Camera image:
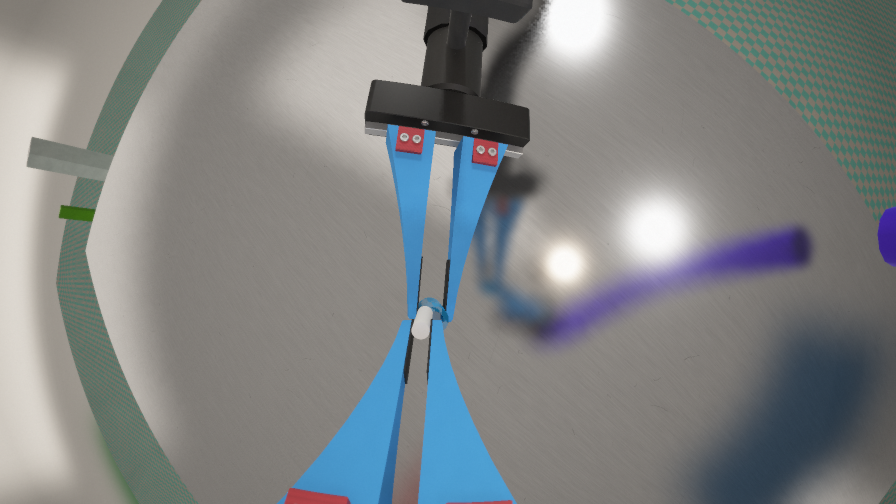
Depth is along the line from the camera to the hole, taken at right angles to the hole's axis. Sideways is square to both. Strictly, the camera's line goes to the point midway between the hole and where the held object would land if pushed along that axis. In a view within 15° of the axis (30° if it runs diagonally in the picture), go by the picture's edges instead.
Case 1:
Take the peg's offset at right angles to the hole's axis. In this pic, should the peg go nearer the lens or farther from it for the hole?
Farther

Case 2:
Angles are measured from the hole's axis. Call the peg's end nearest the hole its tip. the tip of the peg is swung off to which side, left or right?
right

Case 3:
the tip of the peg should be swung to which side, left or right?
left

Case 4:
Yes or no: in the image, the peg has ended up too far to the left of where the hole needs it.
Yes

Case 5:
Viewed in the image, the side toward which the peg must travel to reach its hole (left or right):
Right
